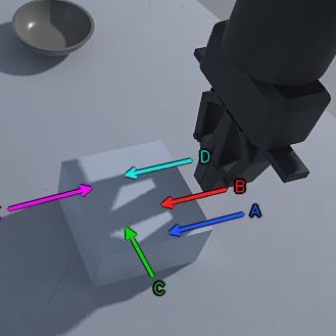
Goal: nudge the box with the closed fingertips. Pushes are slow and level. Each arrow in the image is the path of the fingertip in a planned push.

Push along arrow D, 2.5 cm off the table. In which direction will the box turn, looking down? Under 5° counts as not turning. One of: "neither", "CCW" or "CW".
CCW
